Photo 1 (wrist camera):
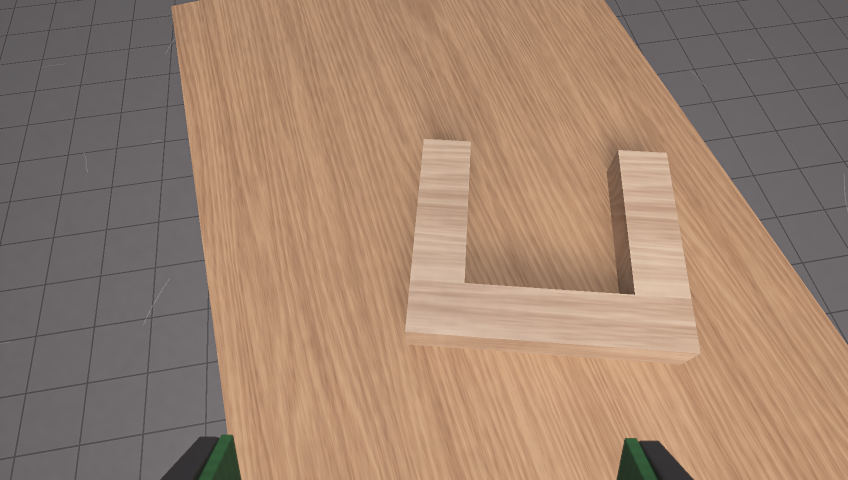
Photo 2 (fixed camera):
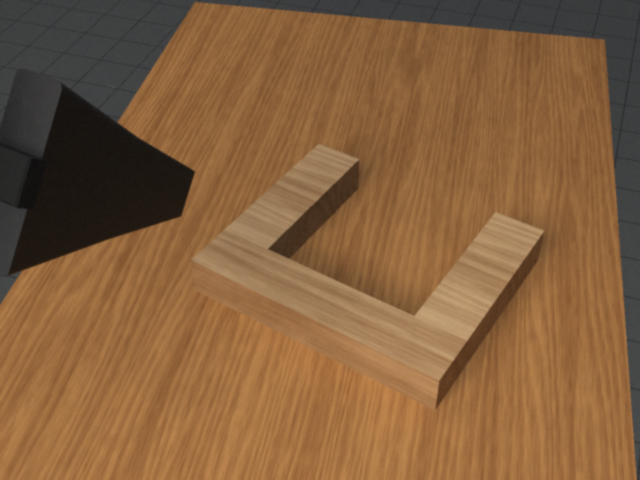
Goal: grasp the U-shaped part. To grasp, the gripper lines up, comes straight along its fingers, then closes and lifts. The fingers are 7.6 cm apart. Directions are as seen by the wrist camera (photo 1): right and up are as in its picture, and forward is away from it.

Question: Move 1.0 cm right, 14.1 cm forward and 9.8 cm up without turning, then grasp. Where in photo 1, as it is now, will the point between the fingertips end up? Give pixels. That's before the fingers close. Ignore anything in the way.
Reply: (446, 126)

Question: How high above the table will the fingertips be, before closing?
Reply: 4.0 cm

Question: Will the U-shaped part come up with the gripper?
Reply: No.
